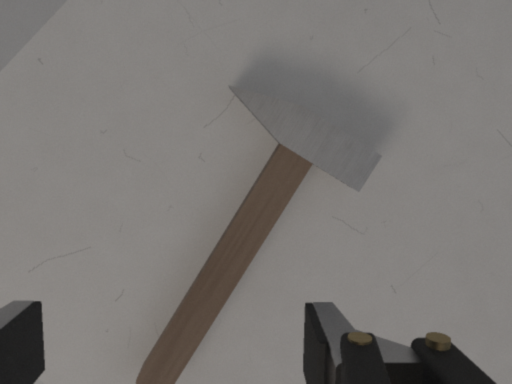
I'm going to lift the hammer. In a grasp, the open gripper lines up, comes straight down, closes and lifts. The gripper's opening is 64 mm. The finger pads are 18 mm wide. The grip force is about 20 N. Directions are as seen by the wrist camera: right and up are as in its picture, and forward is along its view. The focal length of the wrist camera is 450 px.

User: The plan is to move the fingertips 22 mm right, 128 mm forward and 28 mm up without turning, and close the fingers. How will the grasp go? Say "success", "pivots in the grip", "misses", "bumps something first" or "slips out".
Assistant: success

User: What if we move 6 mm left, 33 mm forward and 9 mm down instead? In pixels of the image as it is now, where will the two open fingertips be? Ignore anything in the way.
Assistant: (73, 330) and (273, 331)

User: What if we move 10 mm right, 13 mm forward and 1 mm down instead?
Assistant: (103, 324) and (335, 325)

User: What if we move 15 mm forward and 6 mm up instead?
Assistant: (69, 298) and (297, 299)

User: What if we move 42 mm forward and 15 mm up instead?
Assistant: (102, 251) and (290, 252)
